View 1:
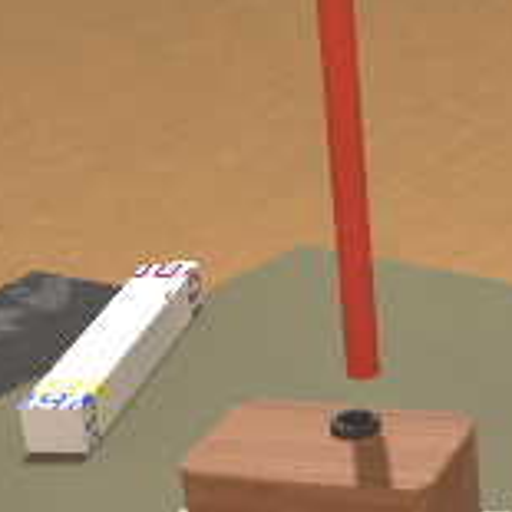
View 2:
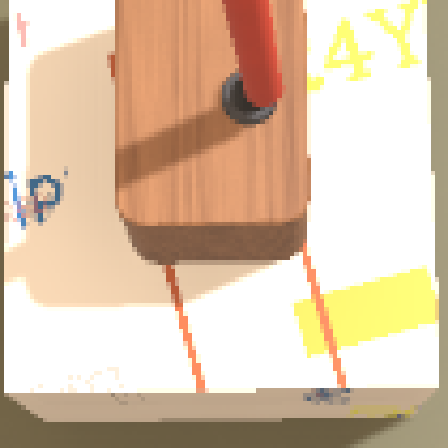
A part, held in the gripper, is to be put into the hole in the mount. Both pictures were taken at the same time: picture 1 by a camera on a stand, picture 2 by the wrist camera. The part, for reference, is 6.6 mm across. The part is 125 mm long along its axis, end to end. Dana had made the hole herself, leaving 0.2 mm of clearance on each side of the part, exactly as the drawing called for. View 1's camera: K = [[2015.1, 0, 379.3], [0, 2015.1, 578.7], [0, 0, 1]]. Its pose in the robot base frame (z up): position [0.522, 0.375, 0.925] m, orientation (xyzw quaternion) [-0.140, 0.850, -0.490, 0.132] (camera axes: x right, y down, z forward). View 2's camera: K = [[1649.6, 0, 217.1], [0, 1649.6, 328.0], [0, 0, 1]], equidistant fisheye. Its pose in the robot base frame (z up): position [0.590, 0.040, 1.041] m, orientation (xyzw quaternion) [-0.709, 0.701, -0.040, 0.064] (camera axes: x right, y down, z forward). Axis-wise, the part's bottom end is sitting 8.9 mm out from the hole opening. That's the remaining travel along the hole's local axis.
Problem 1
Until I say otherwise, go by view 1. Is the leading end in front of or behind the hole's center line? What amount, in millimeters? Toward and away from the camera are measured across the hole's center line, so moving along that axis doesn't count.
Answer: Behind, 1.7 mm
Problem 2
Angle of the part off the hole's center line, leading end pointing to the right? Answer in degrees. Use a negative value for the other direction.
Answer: -1
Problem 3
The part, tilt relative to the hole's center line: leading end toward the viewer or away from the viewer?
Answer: Away
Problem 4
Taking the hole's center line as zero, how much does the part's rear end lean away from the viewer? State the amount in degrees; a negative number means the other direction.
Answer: -3
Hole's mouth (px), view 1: x=354, y=418
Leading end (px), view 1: x=363, y=372
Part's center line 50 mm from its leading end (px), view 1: x=344, y=127
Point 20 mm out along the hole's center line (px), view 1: x=345, y=324
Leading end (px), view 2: x=263, y=88
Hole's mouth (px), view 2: x=249, y=94
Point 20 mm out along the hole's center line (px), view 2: x=247, y=59
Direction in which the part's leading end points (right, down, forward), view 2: [0.08, 0.11, 0.99]
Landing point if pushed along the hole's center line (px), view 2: x=264, y=103
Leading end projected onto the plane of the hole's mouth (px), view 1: x=367, y=413
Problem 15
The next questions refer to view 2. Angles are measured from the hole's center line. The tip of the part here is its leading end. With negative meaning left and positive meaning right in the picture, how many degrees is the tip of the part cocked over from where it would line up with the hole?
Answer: 3°
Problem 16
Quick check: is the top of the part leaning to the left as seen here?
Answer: Yes.
